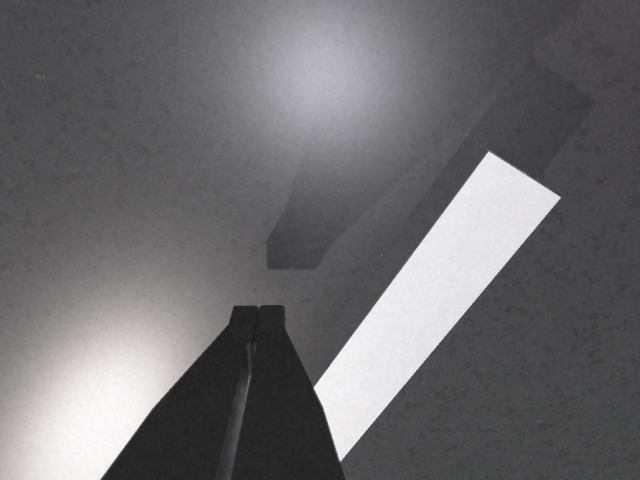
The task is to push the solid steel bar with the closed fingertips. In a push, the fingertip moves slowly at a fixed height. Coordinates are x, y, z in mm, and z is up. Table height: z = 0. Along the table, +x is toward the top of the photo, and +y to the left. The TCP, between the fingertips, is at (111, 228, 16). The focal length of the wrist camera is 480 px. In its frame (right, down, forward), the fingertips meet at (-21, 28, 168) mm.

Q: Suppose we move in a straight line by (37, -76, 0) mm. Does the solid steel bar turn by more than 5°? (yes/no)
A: yes

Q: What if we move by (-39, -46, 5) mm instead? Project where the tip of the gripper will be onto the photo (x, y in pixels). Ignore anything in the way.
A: (385, 414)
